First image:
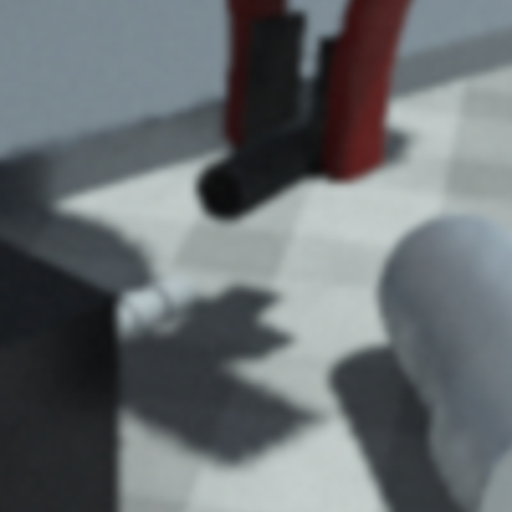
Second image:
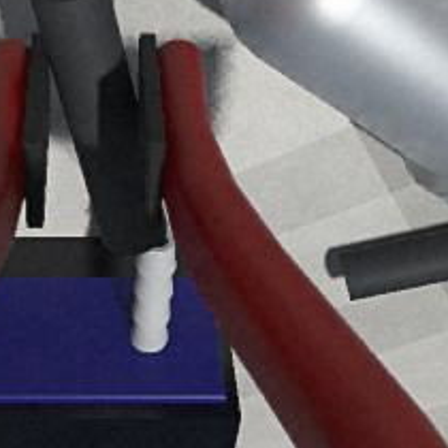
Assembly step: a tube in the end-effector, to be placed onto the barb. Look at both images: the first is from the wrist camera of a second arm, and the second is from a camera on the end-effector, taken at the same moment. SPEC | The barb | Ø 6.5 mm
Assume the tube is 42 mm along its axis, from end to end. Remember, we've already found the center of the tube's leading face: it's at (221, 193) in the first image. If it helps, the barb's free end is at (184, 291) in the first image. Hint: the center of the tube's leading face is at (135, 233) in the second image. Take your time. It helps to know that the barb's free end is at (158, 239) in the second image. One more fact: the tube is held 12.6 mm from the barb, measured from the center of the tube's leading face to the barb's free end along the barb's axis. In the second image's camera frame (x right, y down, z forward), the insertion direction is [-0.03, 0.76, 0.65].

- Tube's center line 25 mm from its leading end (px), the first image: (296, 152)
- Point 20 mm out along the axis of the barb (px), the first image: (275, 249)
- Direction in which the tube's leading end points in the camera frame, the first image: [-0.51, 0.35, -0.79]
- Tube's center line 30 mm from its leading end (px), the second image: (88, 61)
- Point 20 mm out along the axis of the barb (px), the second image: (167, 146)
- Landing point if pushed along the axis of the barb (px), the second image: (130, 290)
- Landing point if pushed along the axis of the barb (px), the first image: (162, 218)
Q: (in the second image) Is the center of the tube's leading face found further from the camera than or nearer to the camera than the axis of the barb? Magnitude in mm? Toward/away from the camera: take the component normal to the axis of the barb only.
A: Nearer, 10.6 mm
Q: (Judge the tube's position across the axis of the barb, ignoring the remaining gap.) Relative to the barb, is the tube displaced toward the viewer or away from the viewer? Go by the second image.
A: Toward the viewer
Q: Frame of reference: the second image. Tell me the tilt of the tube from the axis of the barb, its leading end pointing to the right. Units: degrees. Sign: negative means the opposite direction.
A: +14
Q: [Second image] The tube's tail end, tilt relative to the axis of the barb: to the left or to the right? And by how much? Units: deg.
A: Left, 14 deg
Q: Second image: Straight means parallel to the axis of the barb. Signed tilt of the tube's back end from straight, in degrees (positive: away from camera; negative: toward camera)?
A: +3°
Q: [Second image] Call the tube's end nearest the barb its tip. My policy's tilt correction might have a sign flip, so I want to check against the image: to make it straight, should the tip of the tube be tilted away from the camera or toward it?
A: The tip should be tilted away from the camera.
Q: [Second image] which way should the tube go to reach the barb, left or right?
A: right
